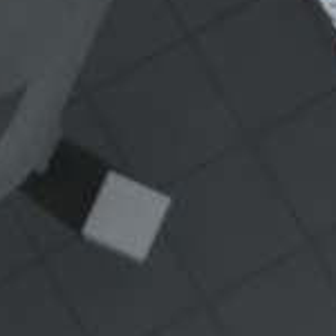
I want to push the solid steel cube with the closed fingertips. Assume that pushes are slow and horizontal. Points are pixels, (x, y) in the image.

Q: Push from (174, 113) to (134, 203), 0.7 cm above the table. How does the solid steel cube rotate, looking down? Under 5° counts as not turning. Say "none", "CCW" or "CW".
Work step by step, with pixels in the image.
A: In the image, it goes mostly down.
The center of mass is at (126, 219).
The push's line passes through the center of mass.
Pushing down, through the center of mass, slides it with almost no turn.
Answer: none
